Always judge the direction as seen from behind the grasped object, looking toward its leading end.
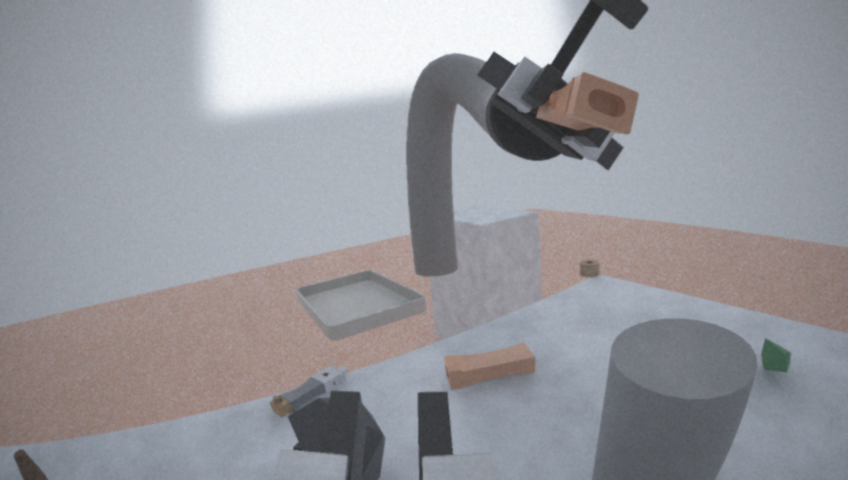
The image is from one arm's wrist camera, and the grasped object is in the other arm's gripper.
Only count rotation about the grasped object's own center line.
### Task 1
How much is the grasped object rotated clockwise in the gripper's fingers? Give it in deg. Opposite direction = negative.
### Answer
20

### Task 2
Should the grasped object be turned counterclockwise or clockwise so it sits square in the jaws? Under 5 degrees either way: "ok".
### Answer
counterclockwise
